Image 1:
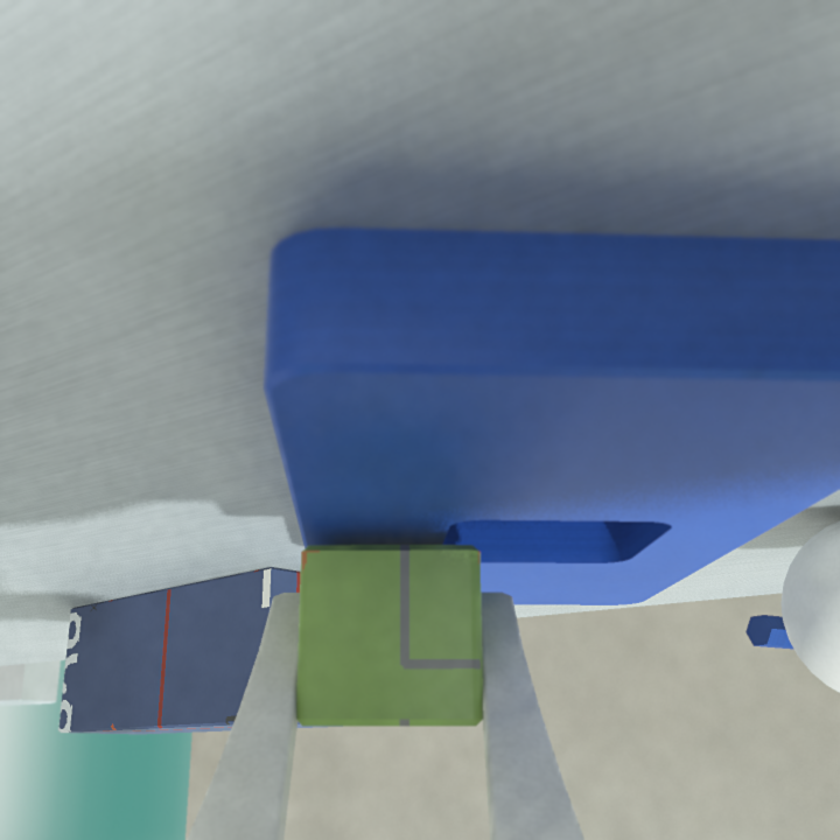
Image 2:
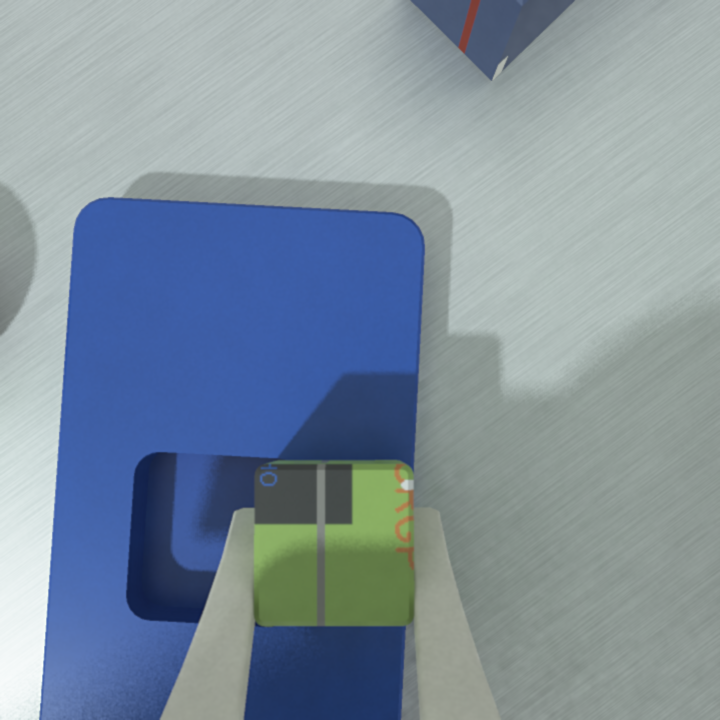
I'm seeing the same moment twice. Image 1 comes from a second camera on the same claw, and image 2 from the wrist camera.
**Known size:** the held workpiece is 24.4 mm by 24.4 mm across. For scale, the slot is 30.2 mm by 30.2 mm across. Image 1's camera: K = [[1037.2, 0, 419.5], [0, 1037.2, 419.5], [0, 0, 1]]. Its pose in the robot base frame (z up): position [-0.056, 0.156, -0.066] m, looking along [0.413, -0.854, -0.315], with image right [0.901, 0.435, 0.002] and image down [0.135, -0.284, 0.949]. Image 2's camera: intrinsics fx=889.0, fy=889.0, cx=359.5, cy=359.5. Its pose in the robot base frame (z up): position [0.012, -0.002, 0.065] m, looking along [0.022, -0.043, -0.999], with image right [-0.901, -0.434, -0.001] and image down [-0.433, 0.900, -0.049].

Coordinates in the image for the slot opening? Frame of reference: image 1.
x=547, y=543
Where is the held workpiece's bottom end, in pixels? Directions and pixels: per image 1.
x=392, y=557
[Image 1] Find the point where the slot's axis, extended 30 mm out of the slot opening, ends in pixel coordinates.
x=556, y=762
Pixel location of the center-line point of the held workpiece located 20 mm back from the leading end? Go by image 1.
x=392, y=699
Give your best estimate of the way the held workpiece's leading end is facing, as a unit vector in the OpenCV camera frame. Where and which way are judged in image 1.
[0.00, -0.96, 0.28]
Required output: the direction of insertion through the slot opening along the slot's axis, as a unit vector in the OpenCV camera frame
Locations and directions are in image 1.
[0.00, -0.95, 0.31]
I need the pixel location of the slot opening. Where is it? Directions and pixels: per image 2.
x=213, y=539
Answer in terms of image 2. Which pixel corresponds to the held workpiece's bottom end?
x=337, y=529
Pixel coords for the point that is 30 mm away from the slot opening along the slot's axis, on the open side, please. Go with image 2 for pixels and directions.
x=179, y=570
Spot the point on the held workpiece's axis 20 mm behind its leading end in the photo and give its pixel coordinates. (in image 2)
x=334, y=542
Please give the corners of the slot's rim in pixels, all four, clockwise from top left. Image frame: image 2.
x=135, y=450, x=302, y=459, x=292, y=628, x=124, y=619
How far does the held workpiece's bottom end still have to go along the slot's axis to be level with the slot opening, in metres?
0.002 m
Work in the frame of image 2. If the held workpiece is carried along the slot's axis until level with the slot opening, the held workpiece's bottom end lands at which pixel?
x=338, y=527
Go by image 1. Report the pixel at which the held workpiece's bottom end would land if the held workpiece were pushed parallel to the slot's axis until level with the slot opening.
x=392, y=546
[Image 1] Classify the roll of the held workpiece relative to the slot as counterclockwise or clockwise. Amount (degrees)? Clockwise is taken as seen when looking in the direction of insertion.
counterclockwise, 3 degrees
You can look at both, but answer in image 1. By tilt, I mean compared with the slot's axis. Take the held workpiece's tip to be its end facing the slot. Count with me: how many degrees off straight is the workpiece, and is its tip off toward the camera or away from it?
2 degrees, toward the camera.
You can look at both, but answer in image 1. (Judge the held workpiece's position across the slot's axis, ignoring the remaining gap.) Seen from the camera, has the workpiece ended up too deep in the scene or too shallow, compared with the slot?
Too deep
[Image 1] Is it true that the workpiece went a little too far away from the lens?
Yes
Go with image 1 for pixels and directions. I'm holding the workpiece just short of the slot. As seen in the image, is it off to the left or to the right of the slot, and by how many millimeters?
To the left, 22 mm
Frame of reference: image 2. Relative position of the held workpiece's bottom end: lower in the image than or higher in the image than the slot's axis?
higher
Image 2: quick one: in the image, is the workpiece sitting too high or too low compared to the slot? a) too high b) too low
a
